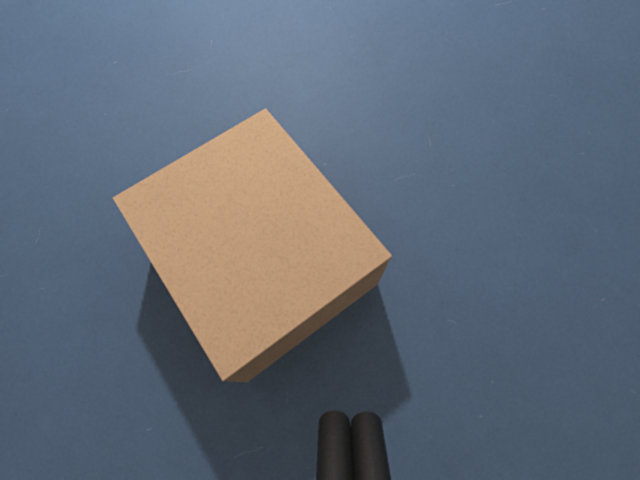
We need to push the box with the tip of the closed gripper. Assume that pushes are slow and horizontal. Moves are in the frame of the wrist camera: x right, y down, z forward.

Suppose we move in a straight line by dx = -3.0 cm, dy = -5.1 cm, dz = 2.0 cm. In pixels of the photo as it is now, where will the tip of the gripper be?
[281, 295]

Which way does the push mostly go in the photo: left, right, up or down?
up

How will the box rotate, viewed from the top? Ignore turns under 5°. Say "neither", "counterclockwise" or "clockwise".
neither

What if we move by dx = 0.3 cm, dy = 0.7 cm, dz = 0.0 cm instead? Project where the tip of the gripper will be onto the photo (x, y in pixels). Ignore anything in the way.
[356, 444]
